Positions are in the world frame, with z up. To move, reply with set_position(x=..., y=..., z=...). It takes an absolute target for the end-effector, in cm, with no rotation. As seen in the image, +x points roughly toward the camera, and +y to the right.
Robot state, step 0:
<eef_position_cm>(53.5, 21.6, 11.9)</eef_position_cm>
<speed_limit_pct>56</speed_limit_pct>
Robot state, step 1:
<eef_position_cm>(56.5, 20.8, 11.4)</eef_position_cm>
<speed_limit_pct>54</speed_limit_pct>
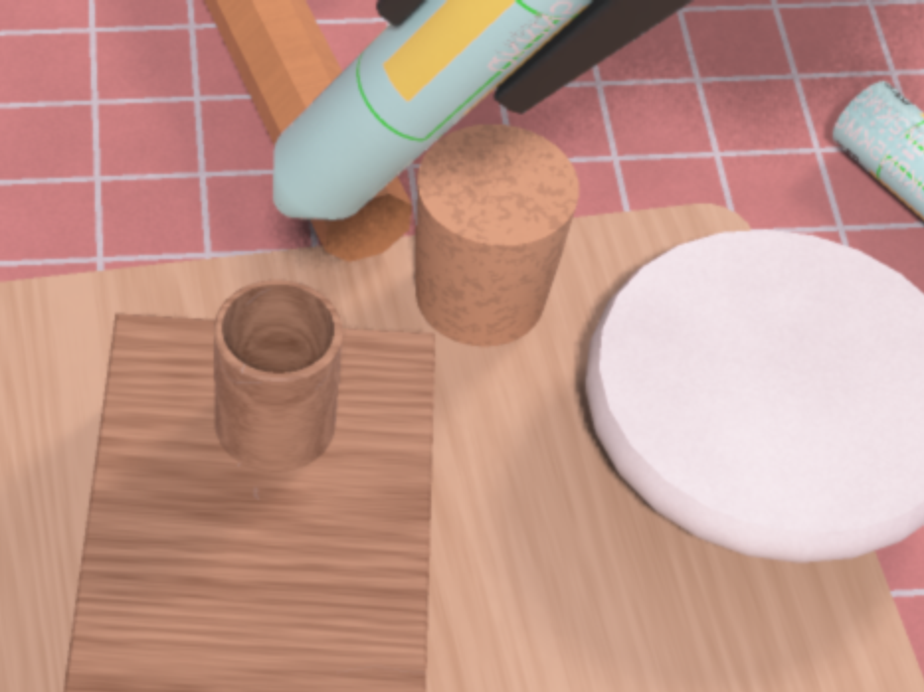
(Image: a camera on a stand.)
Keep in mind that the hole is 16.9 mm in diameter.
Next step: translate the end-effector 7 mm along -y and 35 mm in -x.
set_position(x=53.0, y=20.1, z=11.4)
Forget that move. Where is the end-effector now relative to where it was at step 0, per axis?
(3.0, -0.8, -0.5)
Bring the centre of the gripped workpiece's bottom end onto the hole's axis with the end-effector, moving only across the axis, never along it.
set_position(x=56.3, y=20.7, z=11.4)
